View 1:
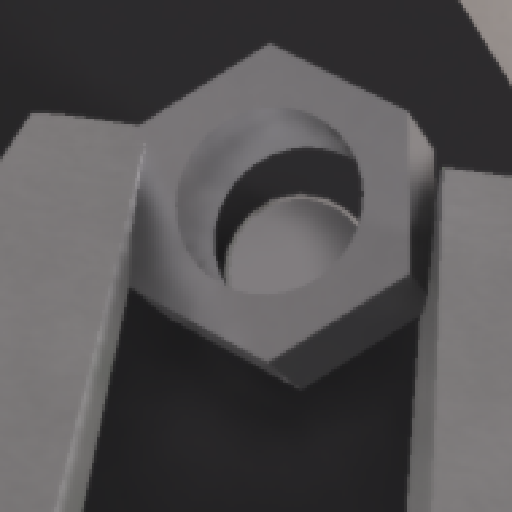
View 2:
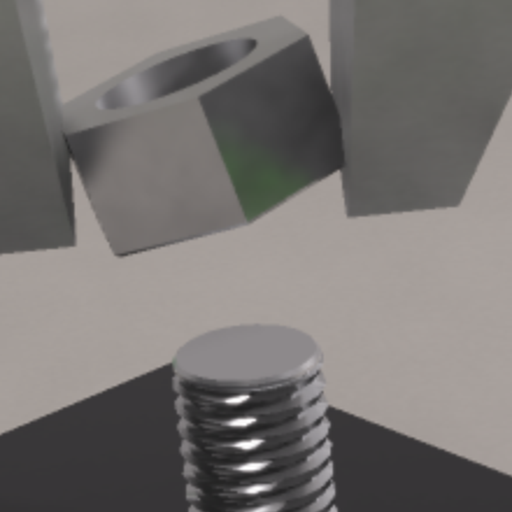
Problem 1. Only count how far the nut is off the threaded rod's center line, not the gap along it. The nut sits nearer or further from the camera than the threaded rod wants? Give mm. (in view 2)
Further, 0.8 mm.
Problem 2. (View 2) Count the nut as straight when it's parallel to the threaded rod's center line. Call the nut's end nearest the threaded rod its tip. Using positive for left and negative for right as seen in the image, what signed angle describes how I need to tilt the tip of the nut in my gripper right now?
15°
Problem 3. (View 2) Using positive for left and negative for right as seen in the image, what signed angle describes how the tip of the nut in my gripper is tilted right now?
-15°
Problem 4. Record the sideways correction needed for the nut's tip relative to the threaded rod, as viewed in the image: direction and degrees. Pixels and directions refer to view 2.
Left, 15°
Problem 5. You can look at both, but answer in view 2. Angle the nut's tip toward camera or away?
away
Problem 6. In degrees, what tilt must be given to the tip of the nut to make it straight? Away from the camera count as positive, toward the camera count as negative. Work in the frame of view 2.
+5°
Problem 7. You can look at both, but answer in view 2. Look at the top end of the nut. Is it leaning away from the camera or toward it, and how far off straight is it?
Away from the camera, 5 degrees
